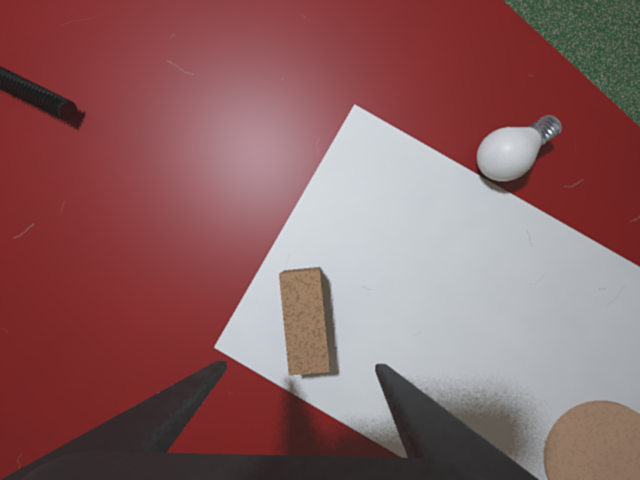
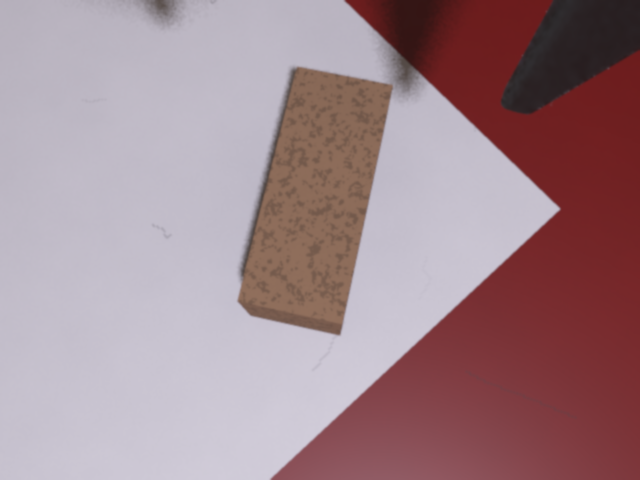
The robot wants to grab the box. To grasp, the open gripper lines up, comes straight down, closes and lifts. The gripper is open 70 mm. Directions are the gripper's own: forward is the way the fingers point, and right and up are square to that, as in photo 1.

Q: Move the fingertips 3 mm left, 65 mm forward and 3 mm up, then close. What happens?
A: The fingers miss it, and close on air.

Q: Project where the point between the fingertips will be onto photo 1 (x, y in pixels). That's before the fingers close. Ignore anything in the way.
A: [303, 325]

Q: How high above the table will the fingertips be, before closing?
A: 32 mm
